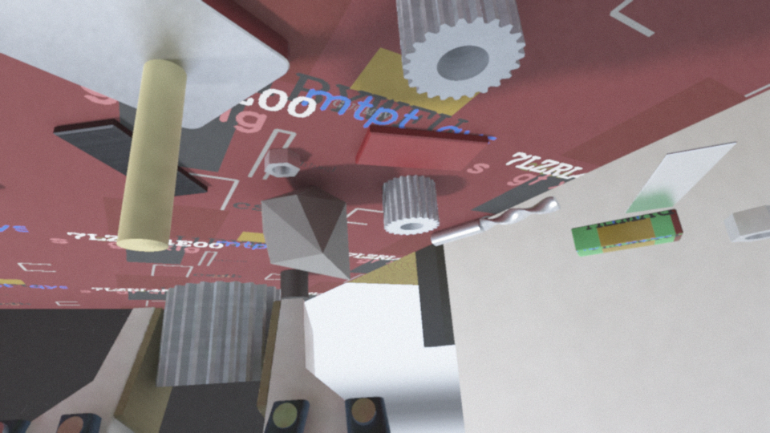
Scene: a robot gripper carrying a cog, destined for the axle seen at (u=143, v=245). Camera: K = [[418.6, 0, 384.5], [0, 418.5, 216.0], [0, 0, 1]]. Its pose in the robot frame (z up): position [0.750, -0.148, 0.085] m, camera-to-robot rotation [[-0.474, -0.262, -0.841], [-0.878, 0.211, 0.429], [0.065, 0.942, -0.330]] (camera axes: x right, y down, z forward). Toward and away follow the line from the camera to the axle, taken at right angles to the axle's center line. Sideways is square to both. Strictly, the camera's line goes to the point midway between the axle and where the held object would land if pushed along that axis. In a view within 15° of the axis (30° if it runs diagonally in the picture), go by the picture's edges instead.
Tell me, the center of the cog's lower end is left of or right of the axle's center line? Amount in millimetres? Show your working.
Leading end at (226, 292), axle at (143, 245)
Gap along the axis ≈ 9.4 mm
Pushed straight on, it lands at (228, 256)
Its miss has a component of 85.9 px right
Scale that way ≈ 4.44 px/mm
Offset = 85.9 / 4.44 = 19.3 mm
So: Right, 19.3 mm
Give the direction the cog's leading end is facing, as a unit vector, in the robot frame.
[-0.02, 0.00, -1.00]
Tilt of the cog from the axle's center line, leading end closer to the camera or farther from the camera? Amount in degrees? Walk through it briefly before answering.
If it were straight, the cog would be seen about 80° from end-on
It's seen about 79° from end-on
Its tail end leans 80 - 79 = 1° closer to the camera, so its leading end points farther from the camera
So: Farther, 1°
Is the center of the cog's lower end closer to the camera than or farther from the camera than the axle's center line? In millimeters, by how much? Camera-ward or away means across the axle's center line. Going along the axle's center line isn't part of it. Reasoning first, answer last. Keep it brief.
Leading end at (226, 292), axle at (143, 245)
Gap along the axis ≈ 9.4 mm
Pushed straight on, it lands at (228, 256)
Its miss has a component of 7.5 px farther from the camera
Scale that way ≈ 1.03 px/mm
Offset = 7.5 / 1.03 = 7.3 mm
So: Farther, 7.3 mm
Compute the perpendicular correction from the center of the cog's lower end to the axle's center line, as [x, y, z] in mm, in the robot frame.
[19.9, 5.7, 0.0]
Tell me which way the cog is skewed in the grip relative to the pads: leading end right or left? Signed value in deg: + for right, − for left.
0
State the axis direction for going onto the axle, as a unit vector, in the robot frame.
[0.00, 0.00, -1.00]
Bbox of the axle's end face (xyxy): [116, 238, 168, 251]
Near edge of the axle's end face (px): (141, 239)
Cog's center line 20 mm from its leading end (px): (220, 375)
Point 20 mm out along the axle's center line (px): (131, 334)
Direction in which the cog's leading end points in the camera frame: [-0.06, -0.94, 0.35]
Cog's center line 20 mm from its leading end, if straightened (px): (221, 374)
